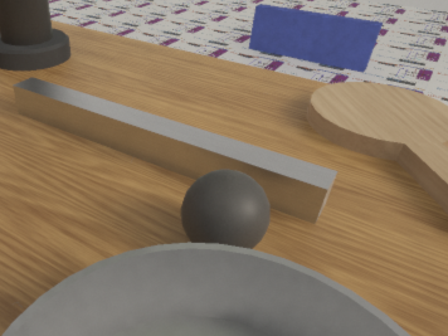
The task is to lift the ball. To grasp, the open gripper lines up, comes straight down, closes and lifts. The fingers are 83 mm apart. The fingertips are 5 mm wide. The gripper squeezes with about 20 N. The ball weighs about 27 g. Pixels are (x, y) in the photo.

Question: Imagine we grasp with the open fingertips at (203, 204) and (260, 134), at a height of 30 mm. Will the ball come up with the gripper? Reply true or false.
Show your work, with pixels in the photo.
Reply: Way in: a finger hits the ball at (209, 187).
Answer: false
